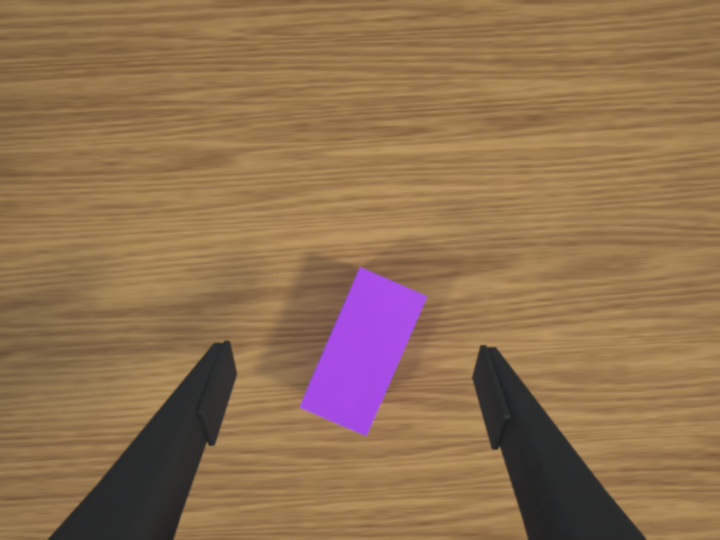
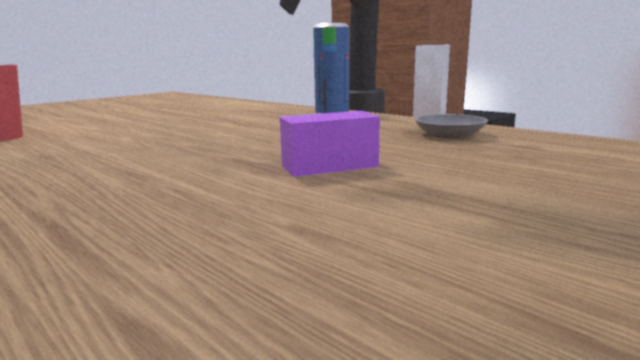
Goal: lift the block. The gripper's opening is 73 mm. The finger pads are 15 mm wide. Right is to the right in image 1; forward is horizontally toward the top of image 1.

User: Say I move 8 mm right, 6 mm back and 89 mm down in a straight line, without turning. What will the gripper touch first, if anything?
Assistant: Nothing
